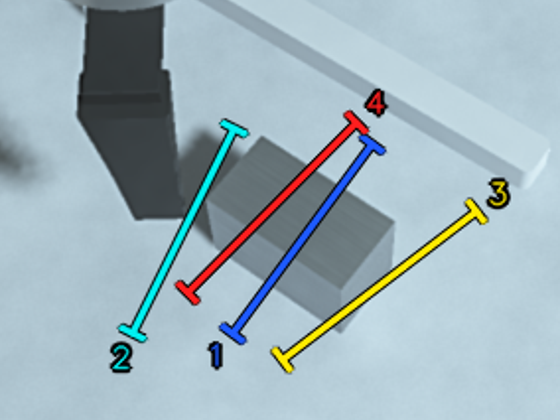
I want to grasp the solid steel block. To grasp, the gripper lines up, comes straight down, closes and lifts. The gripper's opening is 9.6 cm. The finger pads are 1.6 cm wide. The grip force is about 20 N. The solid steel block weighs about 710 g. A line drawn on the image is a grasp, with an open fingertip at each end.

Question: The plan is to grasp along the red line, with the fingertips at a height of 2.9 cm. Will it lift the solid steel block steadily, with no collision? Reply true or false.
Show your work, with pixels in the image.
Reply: Open fingertips: (187, 292) and (356, 122)
Way in: clear.
The fingers overlap it by 1.4 cm from their tips.
Width at the pads: 3.4 cm
Once gripped, the pads press on it head-on.
Weight: about 710 g
Center of mass: (301, 235), 1.3 cm horizontally from the middle of where it's gripped
The pads can hold that.
Answer: true
